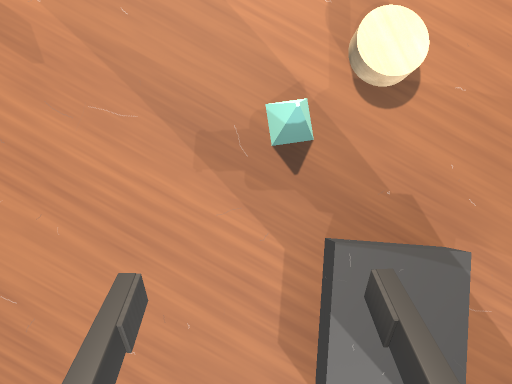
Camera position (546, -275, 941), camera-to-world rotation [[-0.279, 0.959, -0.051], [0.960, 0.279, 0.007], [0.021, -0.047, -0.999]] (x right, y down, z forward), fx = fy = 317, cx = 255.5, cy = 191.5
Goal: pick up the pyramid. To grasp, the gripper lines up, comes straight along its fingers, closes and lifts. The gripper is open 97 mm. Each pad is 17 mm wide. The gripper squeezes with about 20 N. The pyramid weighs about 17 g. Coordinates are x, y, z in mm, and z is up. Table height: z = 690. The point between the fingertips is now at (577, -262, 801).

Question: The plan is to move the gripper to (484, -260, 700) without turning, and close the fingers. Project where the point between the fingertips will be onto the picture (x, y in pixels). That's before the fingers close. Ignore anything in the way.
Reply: (290, 135)

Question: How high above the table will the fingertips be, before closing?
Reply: 10 mm

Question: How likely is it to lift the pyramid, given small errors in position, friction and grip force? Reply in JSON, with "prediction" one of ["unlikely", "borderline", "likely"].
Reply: {"prediction": "borderline"}
